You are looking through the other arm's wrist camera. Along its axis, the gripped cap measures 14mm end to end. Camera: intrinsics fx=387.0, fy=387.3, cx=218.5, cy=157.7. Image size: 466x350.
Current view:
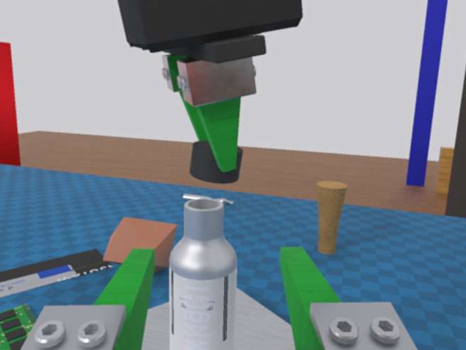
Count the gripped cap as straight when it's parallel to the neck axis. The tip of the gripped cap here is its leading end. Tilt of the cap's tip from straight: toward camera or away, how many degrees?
Away, 4°
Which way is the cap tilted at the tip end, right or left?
Left
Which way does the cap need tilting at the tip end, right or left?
Right
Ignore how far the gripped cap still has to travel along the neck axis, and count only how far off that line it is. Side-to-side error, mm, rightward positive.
4.7 mm
